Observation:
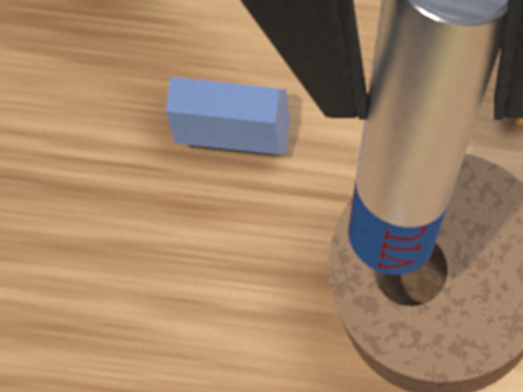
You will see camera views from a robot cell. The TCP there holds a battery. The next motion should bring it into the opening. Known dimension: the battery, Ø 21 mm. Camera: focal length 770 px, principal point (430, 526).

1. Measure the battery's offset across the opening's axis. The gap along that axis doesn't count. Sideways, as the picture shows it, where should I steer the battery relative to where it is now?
Further right
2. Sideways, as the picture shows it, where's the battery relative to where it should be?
Too far left
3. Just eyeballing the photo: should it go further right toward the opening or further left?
It should go further right.
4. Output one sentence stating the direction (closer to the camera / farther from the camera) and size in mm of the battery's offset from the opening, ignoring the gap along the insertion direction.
The battery is 5.8 mm closer to the camera.
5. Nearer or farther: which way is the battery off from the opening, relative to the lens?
Nearer
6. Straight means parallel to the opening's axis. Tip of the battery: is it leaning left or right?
Left.
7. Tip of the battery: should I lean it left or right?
Right.
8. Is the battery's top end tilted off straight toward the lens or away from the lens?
Away from the lens, 13 degrees.
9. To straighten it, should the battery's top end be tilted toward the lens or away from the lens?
Toward the lens, 13 degrees.
